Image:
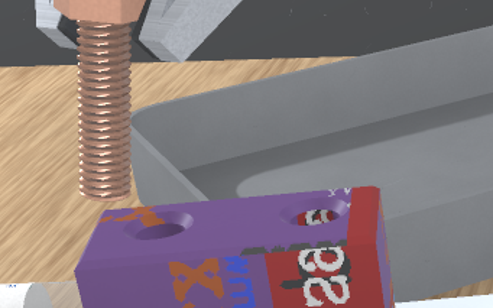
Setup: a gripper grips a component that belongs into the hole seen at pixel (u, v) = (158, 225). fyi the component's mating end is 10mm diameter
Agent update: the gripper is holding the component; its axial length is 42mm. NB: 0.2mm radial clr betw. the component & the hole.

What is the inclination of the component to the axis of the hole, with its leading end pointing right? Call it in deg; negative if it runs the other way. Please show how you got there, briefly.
Leading end at [105, 193]
30 mm back along its center line: [104, 39]
If it were straight, that would be at [70, 41]
The difference has a component of 32.9 px right
At about 5.57 px/mm, that's 32.9 / 5.57 = 5.9 mm
Its top leans asin(5.9 / 30) = 11° that way, so its leading end points left
=> -11
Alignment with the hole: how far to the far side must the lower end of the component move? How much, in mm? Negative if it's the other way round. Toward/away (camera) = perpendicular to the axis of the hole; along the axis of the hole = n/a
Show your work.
Leading end at [105, 193], hole at [158, 225]
Gap along the axis ≈ 11.5 mm
Pushed straight in, it lands at [117, 248]
Its miss has a component of 15.0 px to the near side
Scale that way ≈ 1.89 px/mm
Offset = 15.0 / 1.89 = 7.9 mm
=> +7.9
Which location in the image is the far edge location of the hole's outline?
[156, 216]
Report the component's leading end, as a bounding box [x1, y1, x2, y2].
[79, 185, 130, 202]
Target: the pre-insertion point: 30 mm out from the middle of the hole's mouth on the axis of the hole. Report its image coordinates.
[128, 82]
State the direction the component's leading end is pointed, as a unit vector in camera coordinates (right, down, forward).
[-0.11, 0.89, 0.44]
